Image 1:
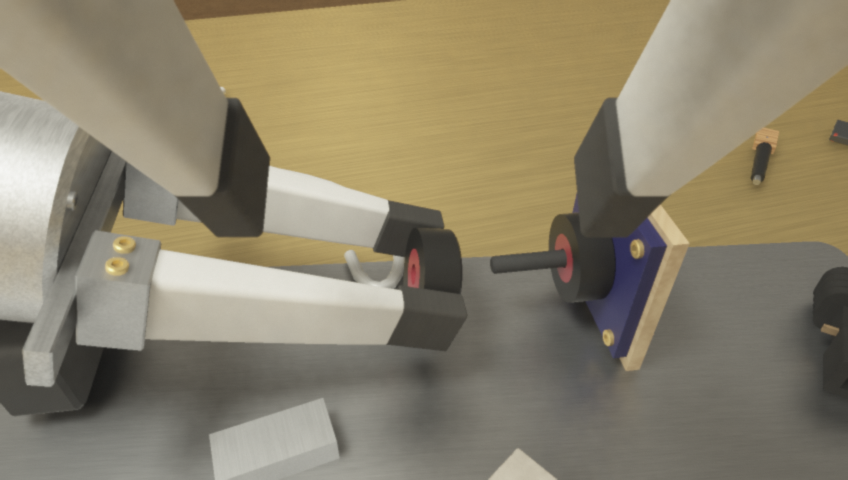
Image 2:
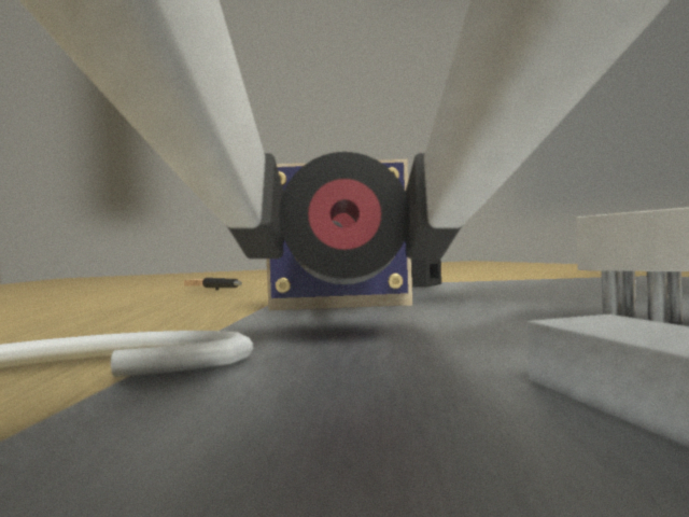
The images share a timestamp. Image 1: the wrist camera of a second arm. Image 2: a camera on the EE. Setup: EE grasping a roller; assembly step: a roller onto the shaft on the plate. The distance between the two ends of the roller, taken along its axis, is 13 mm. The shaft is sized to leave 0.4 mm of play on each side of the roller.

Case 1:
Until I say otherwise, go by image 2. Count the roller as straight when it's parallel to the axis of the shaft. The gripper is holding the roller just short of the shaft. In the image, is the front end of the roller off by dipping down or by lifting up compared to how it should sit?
down
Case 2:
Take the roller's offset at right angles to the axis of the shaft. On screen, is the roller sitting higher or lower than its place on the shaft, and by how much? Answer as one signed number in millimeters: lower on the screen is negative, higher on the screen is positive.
+0.6 mm
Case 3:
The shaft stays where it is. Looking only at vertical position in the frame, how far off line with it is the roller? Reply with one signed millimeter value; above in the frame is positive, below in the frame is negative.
+0.6 mm
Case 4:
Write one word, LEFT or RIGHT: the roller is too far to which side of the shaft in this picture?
RIGHT
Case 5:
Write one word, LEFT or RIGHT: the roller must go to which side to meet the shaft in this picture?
LEFT
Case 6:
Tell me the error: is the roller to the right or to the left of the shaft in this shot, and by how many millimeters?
To the right, 3.6 millimeters
